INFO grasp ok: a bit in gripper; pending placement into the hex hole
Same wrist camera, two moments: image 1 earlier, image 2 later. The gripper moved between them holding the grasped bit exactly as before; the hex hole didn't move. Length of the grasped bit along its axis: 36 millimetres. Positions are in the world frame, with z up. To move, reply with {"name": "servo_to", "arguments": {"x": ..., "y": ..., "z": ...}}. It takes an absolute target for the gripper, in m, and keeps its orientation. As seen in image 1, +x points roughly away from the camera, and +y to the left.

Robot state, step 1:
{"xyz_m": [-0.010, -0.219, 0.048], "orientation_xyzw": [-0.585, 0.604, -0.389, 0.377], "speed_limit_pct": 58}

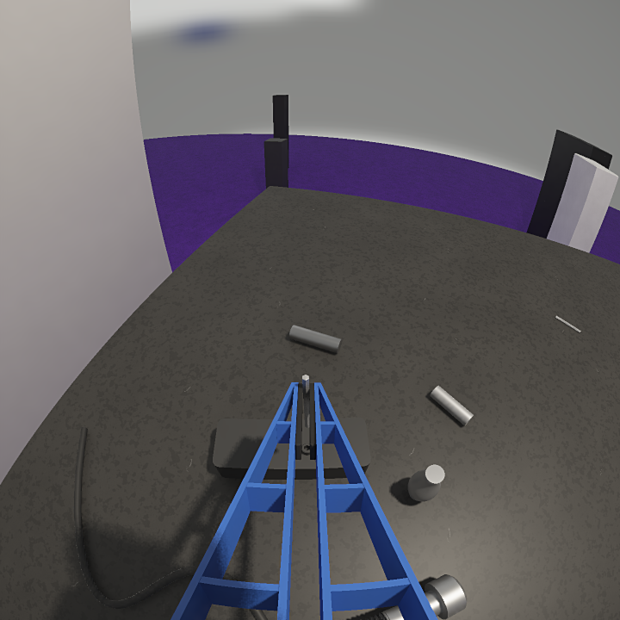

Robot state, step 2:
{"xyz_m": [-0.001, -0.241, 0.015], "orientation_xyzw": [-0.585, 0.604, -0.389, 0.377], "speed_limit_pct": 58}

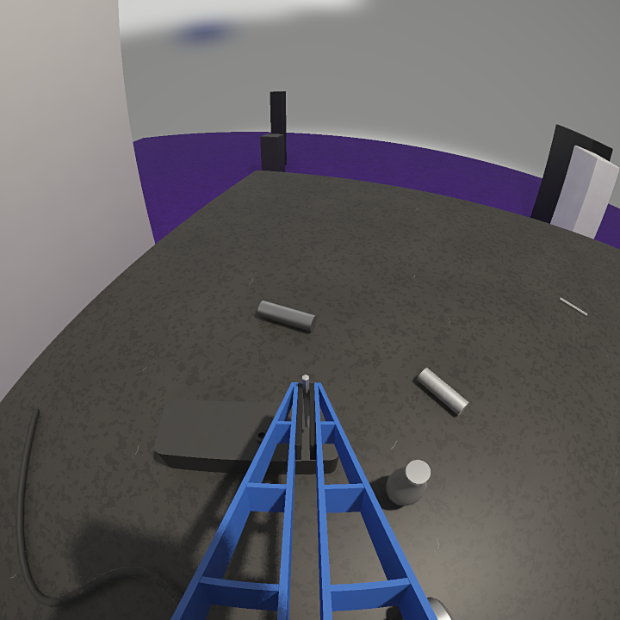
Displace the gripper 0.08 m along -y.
{"name": "servo_to", "arguments": {"x": -0.001, "y": -0.321, "z": 0.015}}

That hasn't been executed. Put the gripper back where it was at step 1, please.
{"name": "servo_to", "arguments": {"x": -0.010, "y": -0.219, "z": 0.048}}
